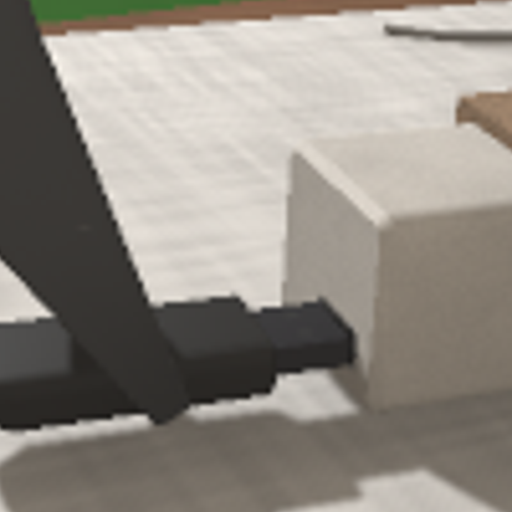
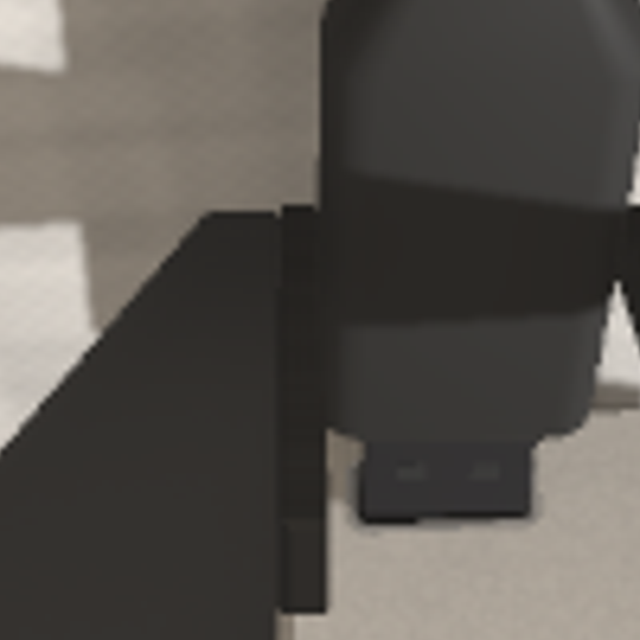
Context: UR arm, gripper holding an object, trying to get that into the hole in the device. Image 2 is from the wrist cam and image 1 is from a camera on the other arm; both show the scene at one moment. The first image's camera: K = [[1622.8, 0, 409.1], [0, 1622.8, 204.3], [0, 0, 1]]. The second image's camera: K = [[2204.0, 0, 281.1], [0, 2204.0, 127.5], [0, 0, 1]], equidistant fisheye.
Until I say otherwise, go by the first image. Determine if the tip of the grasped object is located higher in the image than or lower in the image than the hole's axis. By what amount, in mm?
0 mm

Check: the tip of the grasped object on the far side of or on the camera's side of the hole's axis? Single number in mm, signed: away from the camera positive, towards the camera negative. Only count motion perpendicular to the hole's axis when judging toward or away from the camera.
0

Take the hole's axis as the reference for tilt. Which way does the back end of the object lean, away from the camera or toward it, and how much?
Away from the camera, 2 degrees.

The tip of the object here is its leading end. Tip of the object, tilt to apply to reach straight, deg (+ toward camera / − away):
-2°

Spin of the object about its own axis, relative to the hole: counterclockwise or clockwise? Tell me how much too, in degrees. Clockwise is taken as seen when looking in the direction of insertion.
Clockwise, 1°
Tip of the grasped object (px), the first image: (335, 333)
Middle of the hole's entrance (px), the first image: (337, 332)
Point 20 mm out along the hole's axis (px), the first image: (204, 351)
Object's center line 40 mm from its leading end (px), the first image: (55, 370)
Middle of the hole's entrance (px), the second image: (443, 492)
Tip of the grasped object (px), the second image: (442, 489)
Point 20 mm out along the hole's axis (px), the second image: (450, 328)
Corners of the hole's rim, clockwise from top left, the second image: (354, 465), (526, 458), (532, 518), (357, 525)
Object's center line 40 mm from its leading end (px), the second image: (480, 117)
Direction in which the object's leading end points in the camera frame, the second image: [0.00, 0.67, 0.74]
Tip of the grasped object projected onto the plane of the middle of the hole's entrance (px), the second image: (442, 492)
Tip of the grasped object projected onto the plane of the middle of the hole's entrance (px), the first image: (337, 332)
